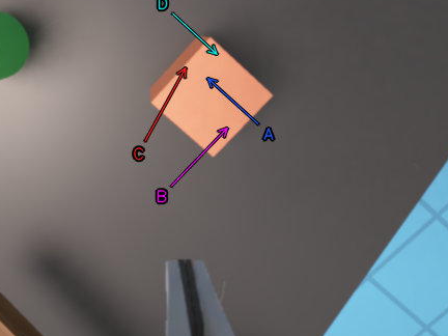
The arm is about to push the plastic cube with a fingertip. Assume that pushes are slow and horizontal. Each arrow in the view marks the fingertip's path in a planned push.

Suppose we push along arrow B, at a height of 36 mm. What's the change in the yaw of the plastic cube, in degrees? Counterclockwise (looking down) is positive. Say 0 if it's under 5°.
29
